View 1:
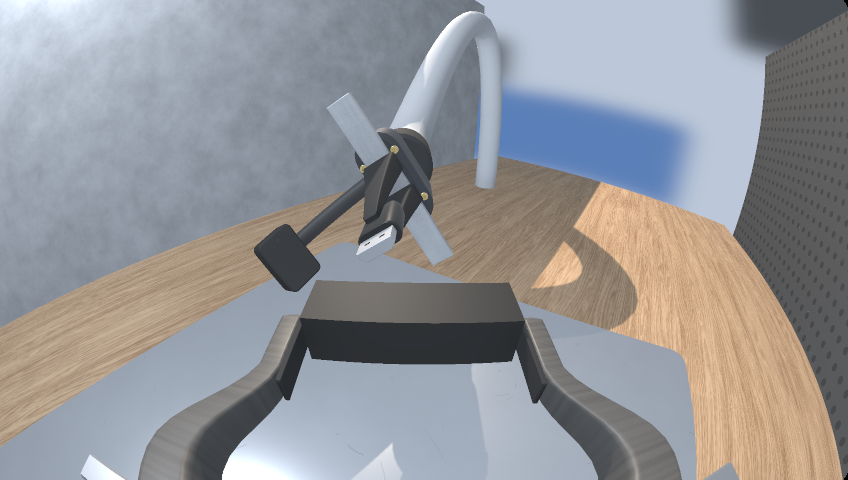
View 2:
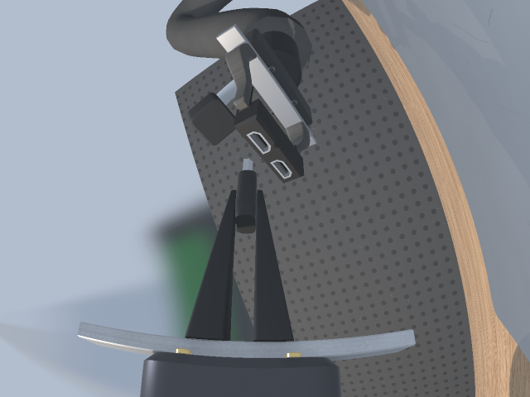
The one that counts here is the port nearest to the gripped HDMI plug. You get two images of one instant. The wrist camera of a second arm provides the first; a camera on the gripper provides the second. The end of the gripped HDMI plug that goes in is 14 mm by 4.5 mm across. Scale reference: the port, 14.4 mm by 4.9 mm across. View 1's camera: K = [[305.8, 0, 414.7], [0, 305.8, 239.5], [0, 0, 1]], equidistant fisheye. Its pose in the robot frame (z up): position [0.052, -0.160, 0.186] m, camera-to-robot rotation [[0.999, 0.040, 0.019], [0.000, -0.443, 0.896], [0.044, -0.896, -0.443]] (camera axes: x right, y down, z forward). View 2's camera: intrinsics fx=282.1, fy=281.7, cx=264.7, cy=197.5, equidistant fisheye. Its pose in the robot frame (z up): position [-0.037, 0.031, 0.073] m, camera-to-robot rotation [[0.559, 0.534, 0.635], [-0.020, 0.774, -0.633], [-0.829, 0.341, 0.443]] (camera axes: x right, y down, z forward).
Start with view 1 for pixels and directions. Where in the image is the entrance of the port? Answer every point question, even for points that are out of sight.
(374, 298)
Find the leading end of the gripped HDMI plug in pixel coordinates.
(376, 250)
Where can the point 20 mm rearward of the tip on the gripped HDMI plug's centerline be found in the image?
(383, 227)
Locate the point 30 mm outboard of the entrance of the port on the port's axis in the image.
(383, 247)
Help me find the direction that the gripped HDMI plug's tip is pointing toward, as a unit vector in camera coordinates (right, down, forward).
[-0.01, 0.43, -0.90]
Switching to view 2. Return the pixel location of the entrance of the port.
(260, 142)
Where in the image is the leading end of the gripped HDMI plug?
(248, 168)
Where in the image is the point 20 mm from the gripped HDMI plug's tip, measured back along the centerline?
(247, 198)
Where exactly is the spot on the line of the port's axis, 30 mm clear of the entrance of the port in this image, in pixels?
(257, 182)
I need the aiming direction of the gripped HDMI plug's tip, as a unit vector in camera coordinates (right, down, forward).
[0.00, -0.77, 0.63]
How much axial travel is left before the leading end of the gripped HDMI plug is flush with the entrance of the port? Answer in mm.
19 mm
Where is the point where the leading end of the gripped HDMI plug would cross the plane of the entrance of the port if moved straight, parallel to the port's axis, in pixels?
(251, 144)
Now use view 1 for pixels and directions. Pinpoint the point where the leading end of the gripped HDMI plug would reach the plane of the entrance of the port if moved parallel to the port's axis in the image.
(369, 283)
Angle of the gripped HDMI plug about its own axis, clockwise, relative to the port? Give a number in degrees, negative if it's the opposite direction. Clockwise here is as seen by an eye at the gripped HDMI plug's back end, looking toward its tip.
32
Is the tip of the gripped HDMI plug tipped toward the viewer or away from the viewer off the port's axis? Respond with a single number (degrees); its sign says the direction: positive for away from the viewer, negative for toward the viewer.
-2
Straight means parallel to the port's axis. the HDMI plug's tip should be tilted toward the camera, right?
no
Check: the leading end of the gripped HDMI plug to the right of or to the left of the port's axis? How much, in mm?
left, 2 mm
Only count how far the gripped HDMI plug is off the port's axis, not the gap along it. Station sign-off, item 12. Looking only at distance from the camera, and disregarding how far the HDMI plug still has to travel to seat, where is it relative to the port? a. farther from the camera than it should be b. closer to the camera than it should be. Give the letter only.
b
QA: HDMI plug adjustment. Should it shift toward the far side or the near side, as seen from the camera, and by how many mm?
Far side, 5 mm
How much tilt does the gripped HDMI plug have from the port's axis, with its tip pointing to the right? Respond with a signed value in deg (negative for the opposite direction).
-1
